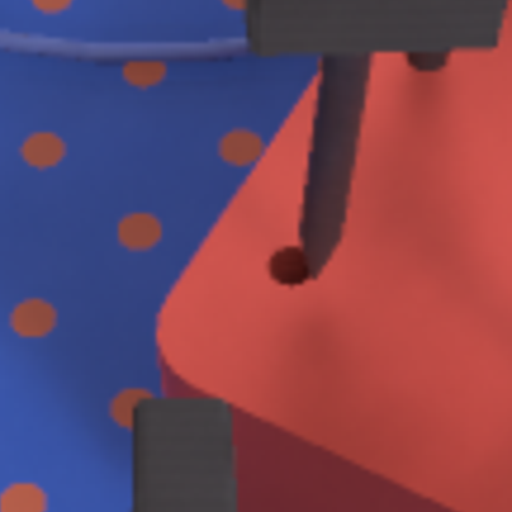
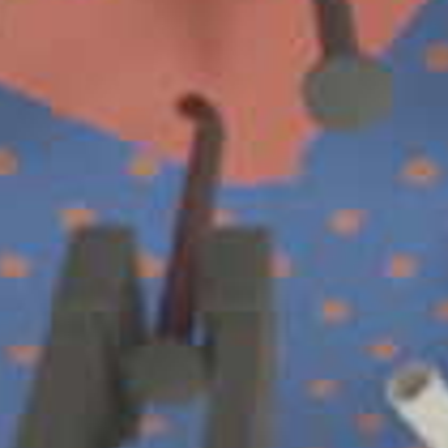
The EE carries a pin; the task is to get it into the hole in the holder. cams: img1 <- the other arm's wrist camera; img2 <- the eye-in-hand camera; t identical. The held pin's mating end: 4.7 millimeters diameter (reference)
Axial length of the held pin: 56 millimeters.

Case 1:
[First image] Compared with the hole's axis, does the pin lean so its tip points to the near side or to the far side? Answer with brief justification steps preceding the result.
Tip at [313, 277]
30 mm back along its center line: [345, 70]
If it were straight, that would be at [321, 99]
The difference has a component of 31.9 px to the far side
At about 8.47 px/mm, that's 31.9 / 8.47 = 3.8 mm
Its rear end leans asin(3.8 / 30) = 7° that way, so its tip points to the near side
Final answer: near side

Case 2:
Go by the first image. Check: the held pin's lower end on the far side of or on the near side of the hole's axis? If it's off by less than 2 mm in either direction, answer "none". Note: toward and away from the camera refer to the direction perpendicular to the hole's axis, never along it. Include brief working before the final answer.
The first image: tip at [313, 277], hole at [291, 266]
The second image: tip at [215, 105], hole at [192, 106]
Let g be the gap along the axis, d the offset away from the first image's camera, and s the offset to the right in the first image
s ≈ 2.5 mm
In the first image it looks -1.2 mm out along the axis: 0.55 g + 0.83 d - 0.01 s = -1.2
In the second image it looks 3.3 mm across the axis (right is positive): -1.0 d + 0.07 s = 3.3
Solving: g = 2.6 mm, d = -3.1 mm
Final answer: near side
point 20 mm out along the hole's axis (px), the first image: [293, 154]
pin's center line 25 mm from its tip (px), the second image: [196, 207]
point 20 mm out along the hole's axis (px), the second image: [194, 195]
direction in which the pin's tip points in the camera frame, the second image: [-0.02, -0.66, 0.75]
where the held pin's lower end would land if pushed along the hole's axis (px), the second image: [214, 94]
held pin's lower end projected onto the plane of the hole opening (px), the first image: [313, 290]
